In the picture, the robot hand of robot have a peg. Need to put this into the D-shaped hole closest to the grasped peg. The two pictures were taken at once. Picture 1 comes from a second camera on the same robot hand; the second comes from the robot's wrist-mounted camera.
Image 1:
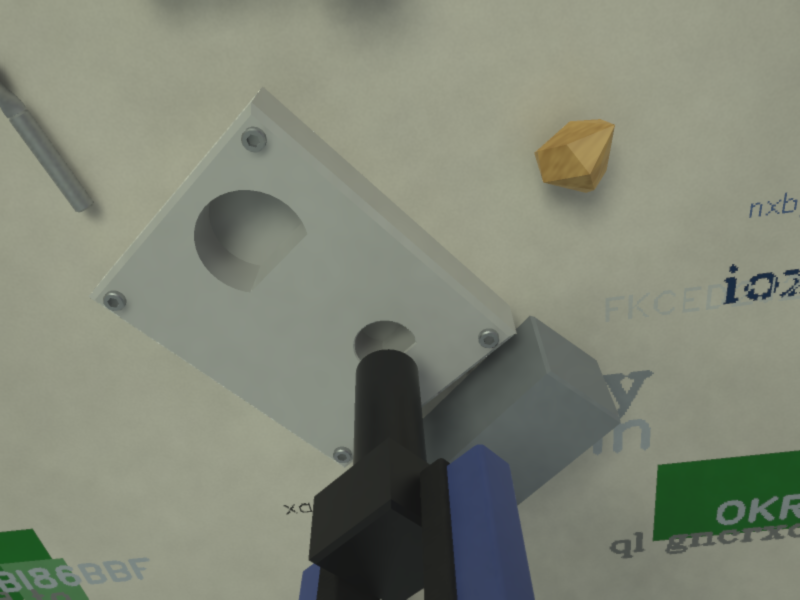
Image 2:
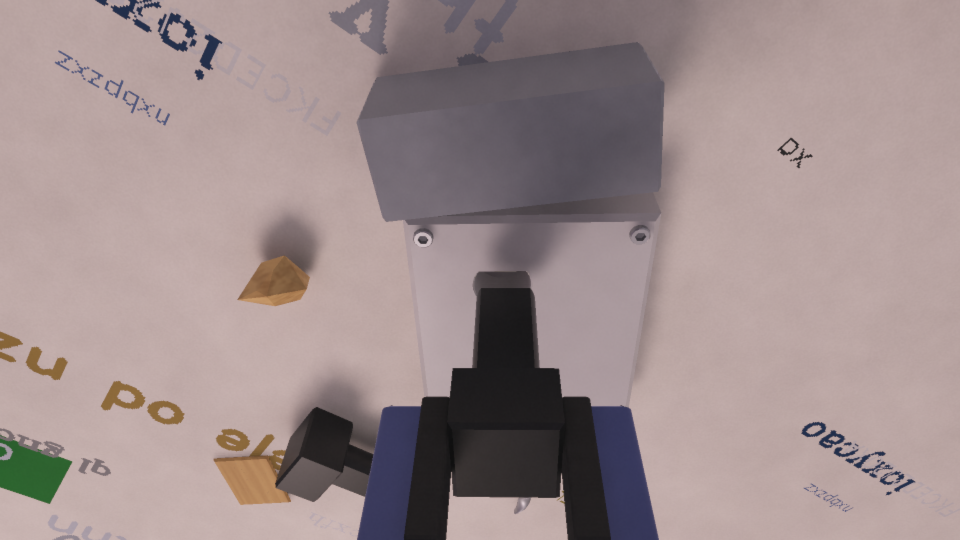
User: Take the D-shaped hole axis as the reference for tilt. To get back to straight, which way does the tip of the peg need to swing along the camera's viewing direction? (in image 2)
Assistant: Toward the camera
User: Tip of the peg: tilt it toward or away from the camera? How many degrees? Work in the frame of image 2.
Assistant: Toward, 3°
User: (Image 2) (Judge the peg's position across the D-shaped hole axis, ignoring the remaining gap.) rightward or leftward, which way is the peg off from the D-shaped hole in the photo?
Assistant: rightward
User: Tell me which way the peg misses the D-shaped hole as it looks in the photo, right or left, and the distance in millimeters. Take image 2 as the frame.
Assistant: Right, 0.8 millimeters
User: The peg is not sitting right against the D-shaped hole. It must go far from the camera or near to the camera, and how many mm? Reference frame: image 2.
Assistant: Far from the camera, by 1.8 mm.
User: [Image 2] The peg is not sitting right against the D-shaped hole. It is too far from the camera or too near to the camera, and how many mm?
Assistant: Too near to the camera, by 1.8 mm.
